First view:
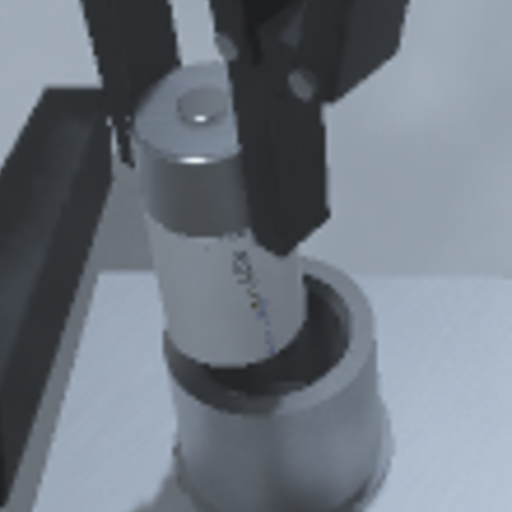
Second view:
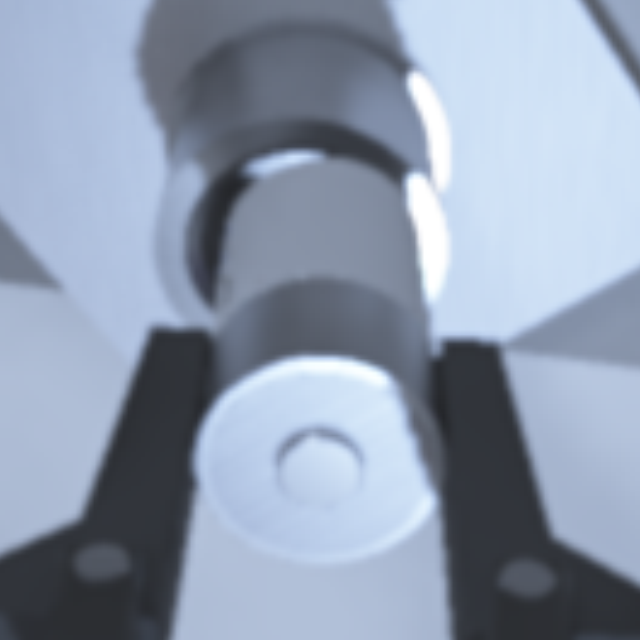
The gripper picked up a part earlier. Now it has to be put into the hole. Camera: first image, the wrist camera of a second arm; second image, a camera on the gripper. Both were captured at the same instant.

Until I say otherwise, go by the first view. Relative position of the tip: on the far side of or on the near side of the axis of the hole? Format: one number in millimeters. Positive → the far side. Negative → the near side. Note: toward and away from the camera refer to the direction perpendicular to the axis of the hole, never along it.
-0.1
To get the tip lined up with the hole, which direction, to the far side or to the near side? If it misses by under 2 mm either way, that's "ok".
ok
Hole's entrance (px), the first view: [269, 331]
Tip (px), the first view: [236, 313]
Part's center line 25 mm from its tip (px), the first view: [221, 216]
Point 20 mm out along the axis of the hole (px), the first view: [259, 256]
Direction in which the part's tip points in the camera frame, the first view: [0.04, 0.80, 0.60]
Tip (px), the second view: [324, 245]
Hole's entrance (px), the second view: [298, 251]
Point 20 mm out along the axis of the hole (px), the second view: [292, 324]
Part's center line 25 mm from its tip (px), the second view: [322, 342]
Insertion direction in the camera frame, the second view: [0.01, -0.46, 0.89]
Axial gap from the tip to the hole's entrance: 6.2 mm
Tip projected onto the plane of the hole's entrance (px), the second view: [325, 224]
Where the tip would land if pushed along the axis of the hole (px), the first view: [239, 336]
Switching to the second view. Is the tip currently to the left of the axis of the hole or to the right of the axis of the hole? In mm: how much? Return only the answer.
3.4 mm right
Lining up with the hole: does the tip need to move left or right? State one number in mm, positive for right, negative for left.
-3.4
